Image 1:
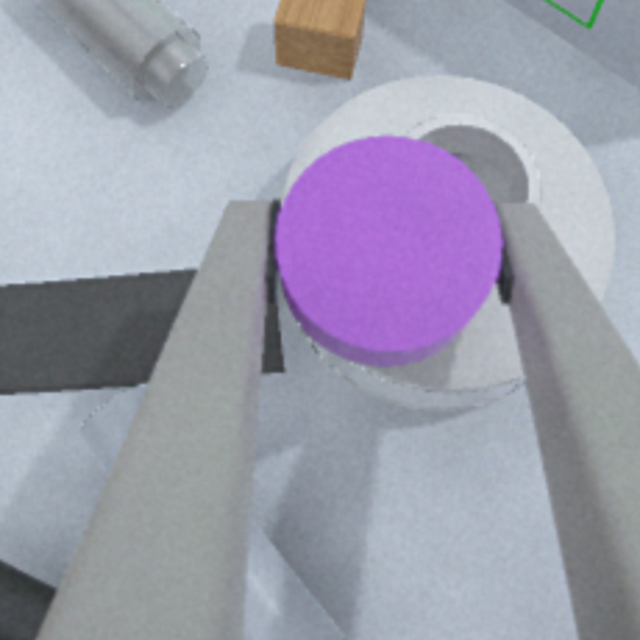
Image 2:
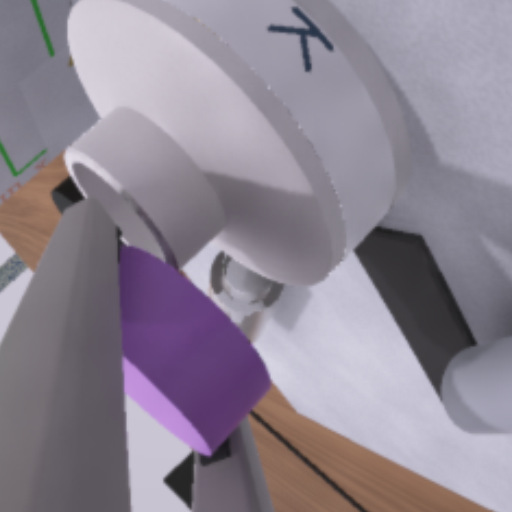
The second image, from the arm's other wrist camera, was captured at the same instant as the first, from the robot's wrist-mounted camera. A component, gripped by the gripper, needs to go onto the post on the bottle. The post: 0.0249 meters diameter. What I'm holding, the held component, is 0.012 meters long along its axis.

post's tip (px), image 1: (464, 183)
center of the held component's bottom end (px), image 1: (383, 265)
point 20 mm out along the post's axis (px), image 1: (485, 119)
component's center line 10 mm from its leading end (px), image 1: (388, 244)
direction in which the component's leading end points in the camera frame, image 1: [-0.04, 0.42, 0.91]
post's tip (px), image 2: (117, 214)
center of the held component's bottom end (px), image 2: (192, 320)
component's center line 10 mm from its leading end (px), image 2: (143, 371)
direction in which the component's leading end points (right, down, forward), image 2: [0.68, -0.67, 0.30]
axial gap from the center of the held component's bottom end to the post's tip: 4 mm
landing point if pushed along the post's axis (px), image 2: (210, 302)
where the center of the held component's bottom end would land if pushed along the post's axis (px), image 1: (381, 273)

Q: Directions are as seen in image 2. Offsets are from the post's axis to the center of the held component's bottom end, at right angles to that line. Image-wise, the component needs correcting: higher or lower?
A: Higher

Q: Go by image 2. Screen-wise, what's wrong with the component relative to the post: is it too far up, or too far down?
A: It's too far down on the screen.

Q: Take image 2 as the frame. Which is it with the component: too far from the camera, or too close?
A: Too close to the camera, 6 mm.

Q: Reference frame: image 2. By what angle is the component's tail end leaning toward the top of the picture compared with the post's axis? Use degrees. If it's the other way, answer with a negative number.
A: -2

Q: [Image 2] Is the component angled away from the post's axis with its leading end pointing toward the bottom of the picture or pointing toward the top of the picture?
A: up

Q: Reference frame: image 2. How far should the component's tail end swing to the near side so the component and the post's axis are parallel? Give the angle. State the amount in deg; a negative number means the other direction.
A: -4

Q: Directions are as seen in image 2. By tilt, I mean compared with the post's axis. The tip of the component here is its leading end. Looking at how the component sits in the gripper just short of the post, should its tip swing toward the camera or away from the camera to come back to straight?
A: Its tip should swing 4° toward the camera.
